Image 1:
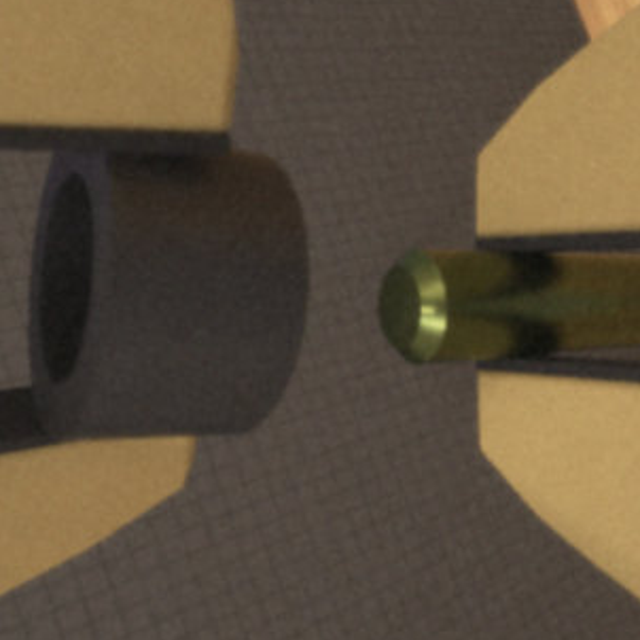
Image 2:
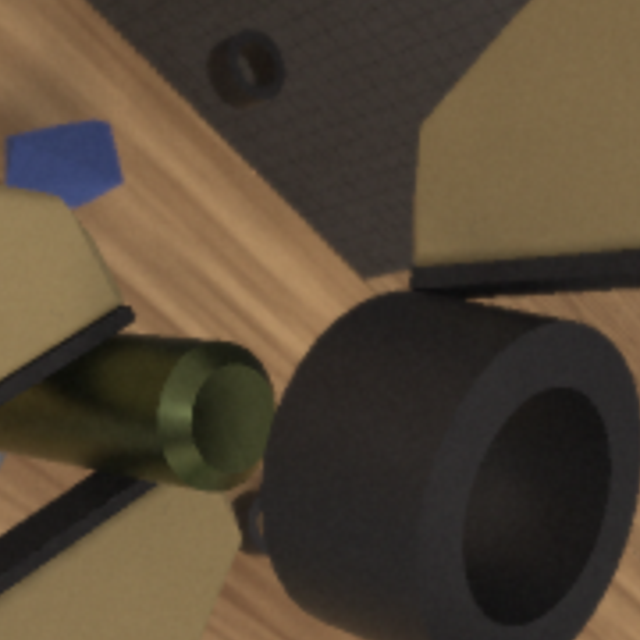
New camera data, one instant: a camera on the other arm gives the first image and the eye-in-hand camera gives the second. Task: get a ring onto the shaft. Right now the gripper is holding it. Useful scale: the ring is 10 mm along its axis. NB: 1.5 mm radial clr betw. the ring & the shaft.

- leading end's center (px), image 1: [244, 293]
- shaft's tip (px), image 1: [399, 307]
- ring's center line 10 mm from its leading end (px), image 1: [69, 278]
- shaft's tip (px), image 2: [234, 419]
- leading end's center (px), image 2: [385, 461]
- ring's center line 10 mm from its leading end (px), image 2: [537, 507]
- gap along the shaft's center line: 11.6 mm
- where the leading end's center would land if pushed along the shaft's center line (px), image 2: [239, 439]
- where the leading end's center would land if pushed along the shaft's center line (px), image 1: [401, 291]

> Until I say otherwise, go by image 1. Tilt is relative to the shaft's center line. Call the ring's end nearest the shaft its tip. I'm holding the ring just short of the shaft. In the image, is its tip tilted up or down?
Down

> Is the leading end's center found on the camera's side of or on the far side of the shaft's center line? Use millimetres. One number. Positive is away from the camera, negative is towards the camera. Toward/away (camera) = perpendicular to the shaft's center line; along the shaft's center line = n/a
-0.4

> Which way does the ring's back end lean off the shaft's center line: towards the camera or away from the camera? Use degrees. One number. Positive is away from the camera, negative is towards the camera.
-3

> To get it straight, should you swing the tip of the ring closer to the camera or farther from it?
closer

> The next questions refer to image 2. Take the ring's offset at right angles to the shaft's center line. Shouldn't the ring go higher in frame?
Yes

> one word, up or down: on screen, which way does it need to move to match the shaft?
up
